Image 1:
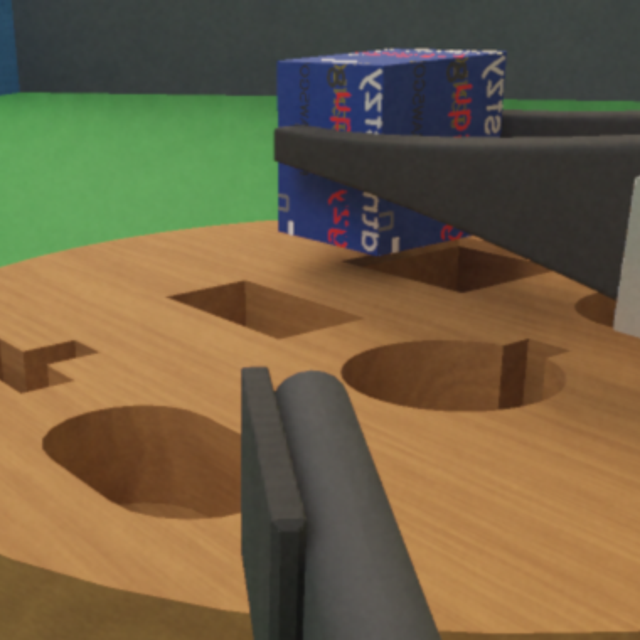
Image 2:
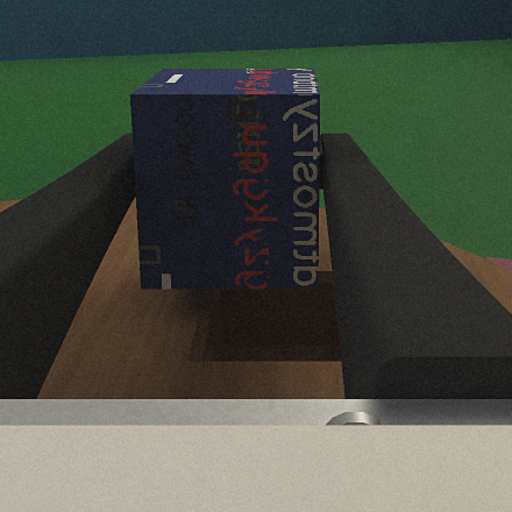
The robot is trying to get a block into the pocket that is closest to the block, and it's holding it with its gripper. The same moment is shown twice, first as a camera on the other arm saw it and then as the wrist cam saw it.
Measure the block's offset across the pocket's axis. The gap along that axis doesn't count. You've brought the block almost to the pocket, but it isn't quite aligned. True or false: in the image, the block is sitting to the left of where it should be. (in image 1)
True

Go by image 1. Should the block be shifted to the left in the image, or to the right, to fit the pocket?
It should be shifted to the right.

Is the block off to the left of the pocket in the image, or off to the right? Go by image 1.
It's off to the left.
